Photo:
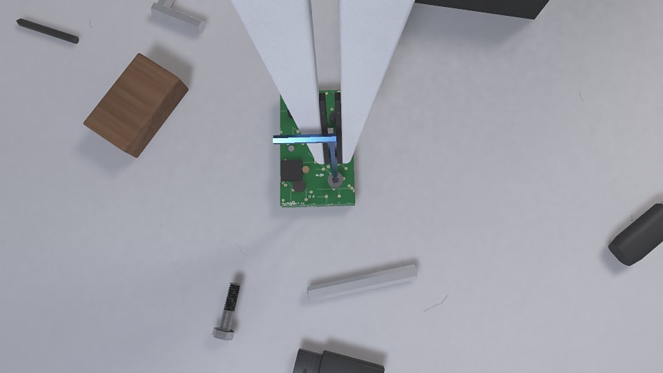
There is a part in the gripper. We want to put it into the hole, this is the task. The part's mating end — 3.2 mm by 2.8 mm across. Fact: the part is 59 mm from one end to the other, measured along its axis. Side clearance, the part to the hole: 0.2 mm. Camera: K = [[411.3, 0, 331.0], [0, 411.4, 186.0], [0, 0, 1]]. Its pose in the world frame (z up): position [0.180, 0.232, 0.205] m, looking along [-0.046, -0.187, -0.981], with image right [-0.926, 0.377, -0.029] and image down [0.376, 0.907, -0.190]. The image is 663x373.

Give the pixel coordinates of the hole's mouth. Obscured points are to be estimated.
(335, 179)

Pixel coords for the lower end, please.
(334, 174)

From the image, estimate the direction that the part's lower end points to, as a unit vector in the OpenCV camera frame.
[0.03, 0.19, 0.98]

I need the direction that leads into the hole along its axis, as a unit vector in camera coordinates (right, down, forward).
[0.03, 0.19, 0.98]

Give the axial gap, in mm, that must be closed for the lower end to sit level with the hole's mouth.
Can't tell exactly when looking along the axis: about 7 to 29 mm. A side view would help.

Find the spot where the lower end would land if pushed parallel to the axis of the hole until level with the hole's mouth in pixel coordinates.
(335, 179)

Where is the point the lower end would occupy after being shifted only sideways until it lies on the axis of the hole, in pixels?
(334, 174)

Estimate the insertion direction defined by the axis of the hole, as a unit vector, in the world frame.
[0.00, 0.00, -1.00]

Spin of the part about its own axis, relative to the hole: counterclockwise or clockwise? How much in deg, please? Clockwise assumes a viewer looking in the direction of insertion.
Can't tell exactly from this view: somewhere between 25° clockwise and 13° counterclockwise. A closer look or another angle would help.

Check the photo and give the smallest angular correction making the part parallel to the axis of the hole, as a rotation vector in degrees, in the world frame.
[0, 0, 0]
